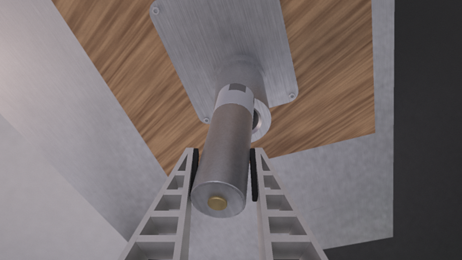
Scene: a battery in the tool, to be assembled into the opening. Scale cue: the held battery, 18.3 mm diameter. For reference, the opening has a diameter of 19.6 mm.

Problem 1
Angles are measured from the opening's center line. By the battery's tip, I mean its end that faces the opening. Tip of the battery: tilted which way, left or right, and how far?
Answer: 7° to the right
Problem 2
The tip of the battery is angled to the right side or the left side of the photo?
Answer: It is angled to the right side.
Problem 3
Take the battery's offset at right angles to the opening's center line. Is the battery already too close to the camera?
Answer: Yes
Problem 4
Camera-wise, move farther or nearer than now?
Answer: Farther
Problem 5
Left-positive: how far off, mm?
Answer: 2.5 mm
